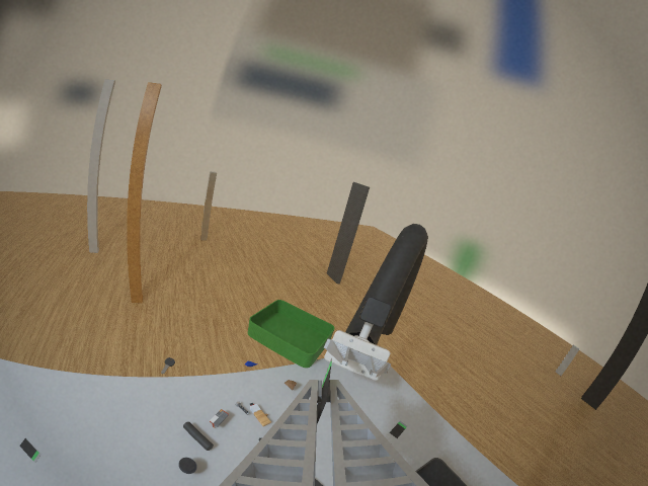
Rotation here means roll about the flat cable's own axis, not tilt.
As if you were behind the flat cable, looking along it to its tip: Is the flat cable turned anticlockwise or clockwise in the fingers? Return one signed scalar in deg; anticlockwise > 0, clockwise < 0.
-17
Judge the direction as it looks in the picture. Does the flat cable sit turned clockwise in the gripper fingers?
yes
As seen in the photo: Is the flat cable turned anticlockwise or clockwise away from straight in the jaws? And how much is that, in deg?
clockwise, 17°
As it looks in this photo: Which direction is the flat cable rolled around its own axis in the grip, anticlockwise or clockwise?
clockwise
